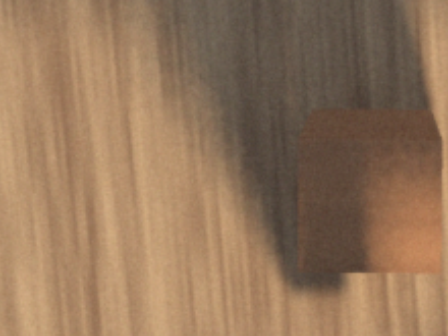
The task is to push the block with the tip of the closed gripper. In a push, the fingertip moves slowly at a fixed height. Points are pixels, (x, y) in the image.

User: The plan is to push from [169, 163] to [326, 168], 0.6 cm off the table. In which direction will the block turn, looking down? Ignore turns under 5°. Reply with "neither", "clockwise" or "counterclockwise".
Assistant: neither

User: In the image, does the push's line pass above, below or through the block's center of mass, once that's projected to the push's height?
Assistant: Through it

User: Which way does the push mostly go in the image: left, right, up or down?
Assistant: right
